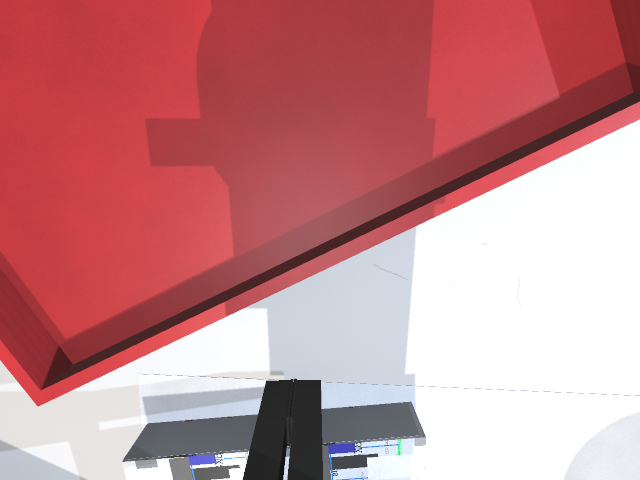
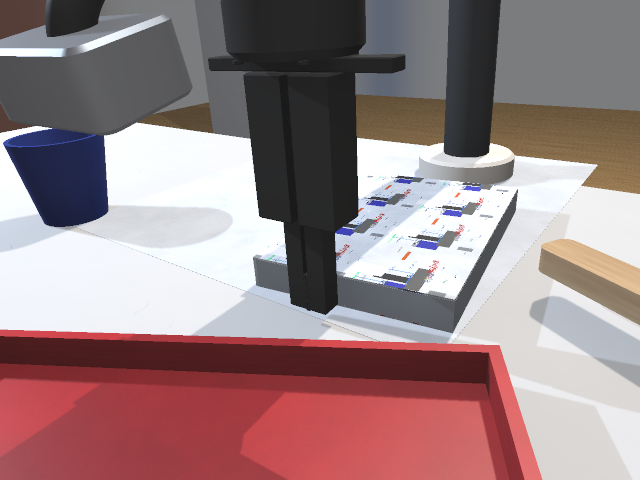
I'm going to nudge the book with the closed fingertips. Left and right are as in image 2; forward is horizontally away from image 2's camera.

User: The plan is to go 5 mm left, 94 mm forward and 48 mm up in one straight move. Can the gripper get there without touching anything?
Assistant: No
